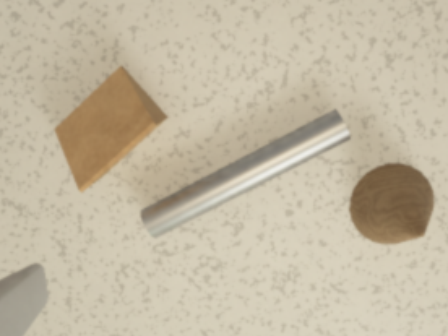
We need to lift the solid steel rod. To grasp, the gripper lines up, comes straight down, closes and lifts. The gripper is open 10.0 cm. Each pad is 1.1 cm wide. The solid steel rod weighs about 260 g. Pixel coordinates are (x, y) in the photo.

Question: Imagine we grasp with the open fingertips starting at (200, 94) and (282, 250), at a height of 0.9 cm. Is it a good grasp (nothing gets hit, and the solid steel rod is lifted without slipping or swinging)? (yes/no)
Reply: yes
